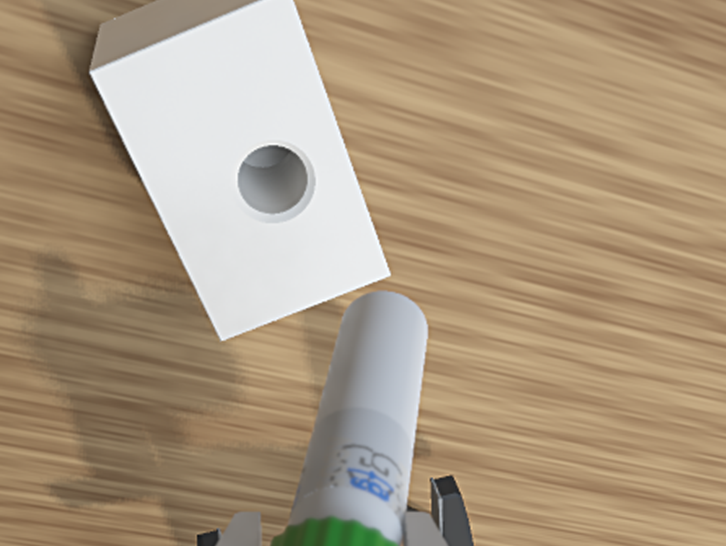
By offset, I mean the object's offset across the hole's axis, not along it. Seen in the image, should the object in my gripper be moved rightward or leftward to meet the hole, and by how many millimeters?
Leftward, 15.7 mm

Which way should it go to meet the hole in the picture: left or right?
Left

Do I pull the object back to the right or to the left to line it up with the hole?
left

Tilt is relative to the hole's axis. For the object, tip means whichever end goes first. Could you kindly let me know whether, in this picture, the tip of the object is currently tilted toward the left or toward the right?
The tip is tilted toward the right.

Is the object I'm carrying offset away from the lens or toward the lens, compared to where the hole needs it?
It's offset away from the lens.
